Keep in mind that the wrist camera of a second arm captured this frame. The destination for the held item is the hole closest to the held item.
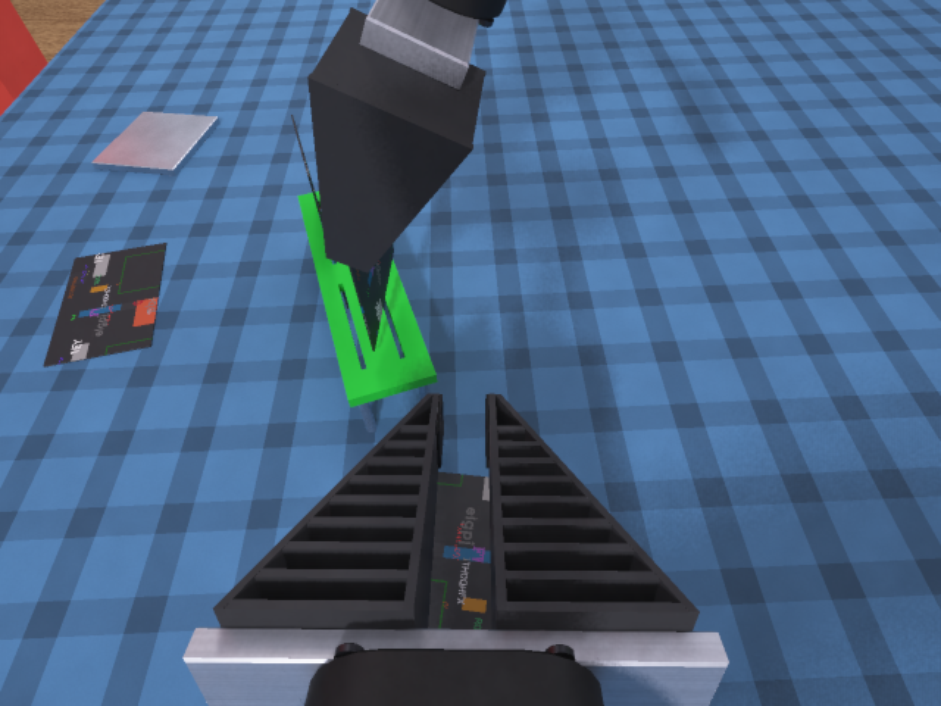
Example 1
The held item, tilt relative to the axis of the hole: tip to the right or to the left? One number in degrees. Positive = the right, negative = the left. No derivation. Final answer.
0
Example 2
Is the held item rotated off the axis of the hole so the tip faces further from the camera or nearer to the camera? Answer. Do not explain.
further
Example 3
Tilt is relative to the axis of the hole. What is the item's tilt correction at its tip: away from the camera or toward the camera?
The tip needs 12° toward the camera.
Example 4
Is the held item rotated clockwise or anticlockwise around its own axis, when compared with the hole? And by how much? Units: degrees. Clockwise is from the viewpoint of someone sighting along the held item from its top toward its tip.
24 degrees clockwise
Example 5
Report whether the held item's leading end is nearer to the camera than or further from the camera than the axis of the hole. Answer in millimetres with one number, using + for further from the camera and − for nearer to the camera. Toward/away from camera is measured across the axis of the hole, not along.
-0.2
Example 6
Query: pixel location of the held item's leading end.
(384,298)
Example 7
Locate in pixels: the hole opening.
(388,314)
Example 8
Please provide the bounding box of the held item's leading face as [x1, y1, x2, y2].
[373, 253, 393, 348]
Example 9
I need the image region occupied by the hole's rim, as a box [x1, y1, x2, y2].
[372, 274, 405, 358]
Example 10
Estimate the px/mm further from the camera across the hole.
1.6
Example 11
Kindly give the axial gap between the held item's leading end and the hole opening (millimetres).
10.6
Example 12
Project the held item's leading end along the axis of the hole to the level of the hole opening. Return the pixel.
(387,314)
